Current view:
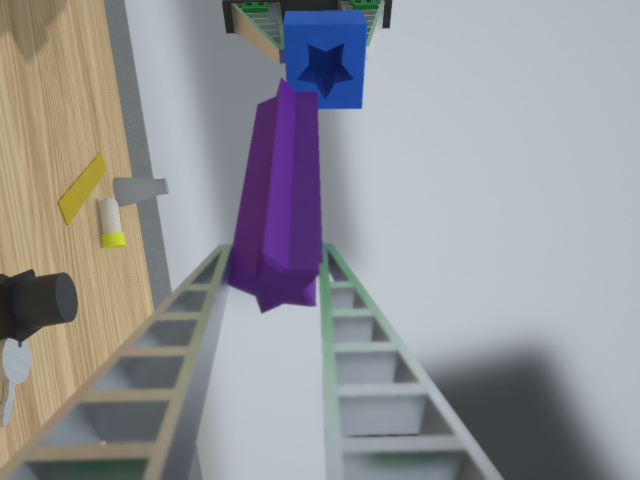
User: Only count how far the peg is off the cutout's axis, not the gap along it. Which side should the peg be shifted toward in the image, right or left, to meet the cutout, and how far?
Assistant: Right, 18 mm

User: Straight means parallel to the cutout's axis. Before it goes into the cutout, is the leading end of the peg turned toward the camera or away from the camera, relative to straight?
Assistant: toward

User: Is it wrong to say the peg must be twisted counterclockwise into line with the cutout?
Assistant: No

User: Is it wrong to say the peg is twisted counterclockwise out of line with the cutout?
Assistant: Yes

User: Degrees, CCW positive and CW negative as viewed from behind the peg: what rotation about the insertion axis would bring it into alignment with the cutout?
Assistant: 25°

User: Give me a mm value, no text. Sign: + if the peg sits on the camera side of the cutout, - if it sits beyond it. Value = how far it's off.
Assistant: -11

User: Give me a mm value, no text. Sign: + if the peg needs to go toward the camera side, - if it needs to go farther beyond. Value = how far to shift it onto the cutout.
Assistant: 11
